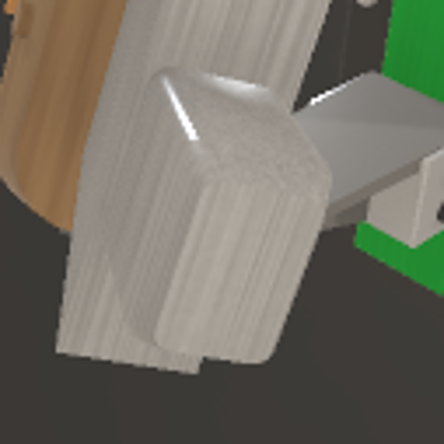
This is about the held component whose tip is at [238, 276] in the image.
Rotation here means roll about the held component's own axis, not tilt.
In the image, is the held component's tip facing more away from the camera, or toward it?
toward
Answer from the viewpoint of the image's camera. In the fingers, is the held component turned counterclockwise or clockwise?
clockwise
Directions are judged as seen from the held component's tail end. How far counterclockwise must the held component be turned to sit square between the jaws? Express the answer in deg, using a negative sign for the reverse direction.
-16
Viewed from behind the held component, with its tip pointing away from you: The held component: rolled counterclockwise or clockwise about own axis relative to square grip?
counterclockwise
